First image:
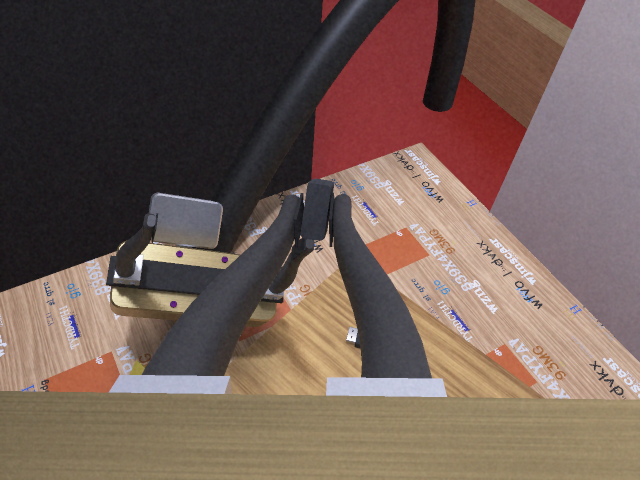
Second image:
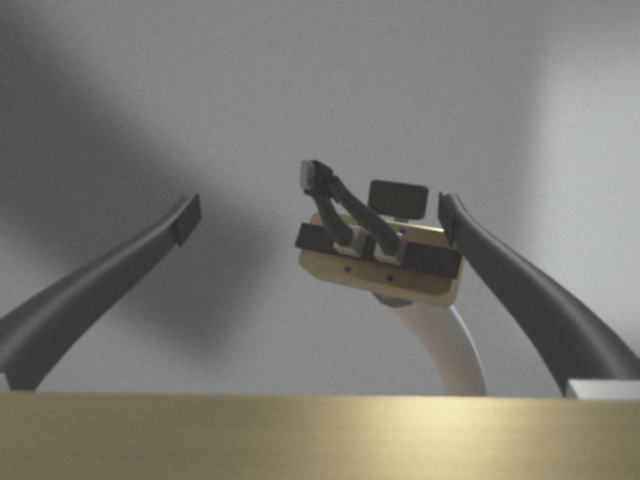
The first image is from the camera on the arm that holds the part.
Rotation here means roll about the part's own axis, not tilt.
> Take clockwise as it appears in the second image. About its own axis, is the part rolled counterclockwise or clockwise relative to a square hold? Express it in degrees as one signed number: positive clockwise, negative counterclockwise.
-9

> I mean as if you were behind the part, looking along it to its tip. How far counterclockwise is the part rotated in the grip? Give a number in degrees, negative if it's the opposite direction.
-9

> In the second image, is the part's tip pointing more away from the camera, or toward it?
toward

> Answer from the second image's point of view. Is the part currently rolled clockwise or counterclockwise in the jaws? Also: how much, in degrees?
counterclockwise, 9°
